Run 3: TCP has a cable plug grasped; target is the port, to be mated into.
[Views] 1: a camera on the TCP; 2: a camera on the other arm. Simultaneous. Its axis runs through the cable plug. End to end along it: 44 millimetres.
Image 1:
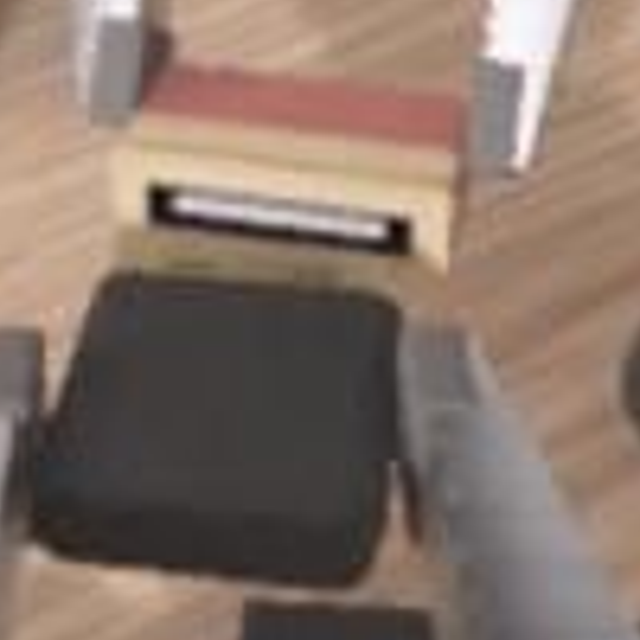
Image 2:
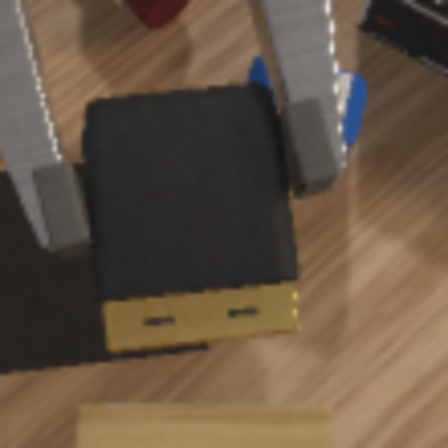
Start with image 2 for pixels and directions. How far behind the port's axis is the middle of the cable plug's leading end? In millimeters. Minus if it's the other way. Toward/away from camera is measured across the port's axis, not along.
-0.1
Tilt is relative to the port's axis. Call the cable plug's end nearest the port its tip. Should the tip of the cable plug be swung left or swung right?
It should be swung left.
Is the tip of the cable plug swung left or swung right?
It's swung right.
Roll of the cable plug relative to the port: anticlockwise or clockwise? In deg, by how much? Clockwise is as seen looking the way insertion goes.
0 deg
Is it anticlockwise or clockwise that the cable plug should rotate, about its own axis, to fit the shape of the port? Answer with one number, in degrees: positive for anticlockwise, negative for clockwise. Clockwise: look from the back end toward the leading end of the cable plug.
0
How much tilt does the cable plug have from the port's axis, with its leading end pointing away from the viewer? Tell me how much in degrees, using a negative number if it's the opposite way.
-1
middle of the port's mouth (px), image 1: [276, 220]
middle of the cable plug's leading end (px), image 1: [256, 269]
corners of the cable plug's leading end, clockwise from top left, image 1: [119, 239], [397, 261], [395, 299], [121, 277]
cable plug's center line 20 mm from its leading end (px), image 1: [233, 379]
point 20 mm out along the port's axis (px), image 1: [237, 316]
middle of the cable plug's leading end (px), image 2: [203, 341]
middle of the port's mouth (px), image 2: [203, 404]
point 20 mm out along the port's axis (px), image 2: [203, 288]
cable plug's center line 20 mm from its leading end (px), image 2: [191, 227]
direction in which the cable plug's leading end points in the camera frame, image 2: [0.11, 0.98, -0.17]
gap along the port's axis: 10.8 mm
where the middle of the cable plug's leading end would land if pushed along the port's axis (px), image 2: [203, 404]
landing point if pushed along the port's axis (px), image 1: [276, 220]
